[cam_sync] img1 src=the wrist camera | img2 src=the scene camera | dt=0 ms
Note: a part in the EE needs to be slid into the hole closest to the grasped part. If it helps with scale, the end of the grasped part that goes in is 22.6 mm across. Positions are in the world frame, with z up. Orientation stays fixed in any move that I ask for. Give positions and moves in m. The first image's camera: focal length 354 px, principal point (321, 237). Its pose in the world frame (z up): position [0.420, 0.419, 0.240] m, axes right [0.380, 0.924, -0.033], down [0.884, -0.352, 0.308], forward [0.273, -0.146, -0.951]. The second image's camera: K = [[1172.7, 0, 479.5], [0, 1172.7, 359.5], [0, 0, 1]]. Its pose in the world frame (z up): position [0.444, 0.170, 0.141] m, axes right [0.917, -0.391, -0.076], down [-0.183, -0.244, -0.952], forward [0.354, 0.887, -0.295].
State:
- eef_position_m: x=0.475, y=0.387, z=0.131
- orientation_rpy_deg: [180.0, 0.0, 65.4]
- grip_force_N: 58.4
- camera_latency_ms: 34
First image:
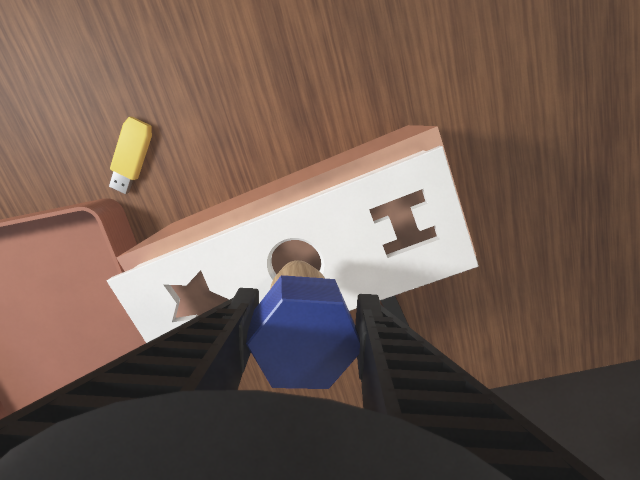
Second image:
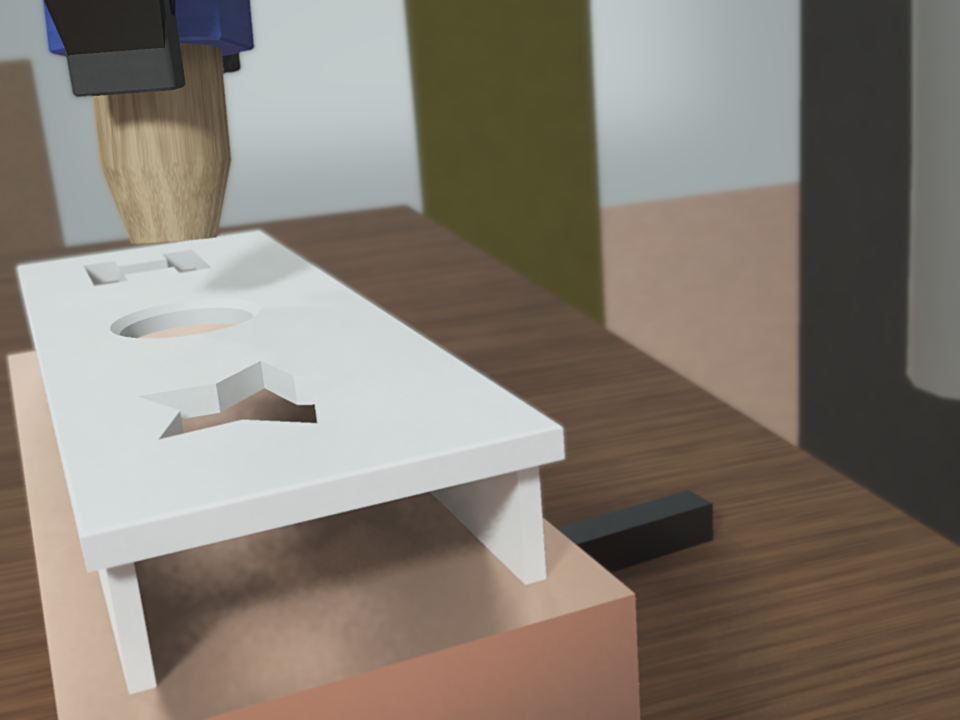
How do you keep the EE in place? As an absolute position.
x=0.475, y=0.387, z=0.131
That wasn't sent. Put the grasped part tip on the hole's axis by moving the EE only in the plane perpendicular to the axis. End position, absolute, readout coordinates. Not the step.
x=0.475, y=0.385, z=0.131
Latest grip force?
58.4 N
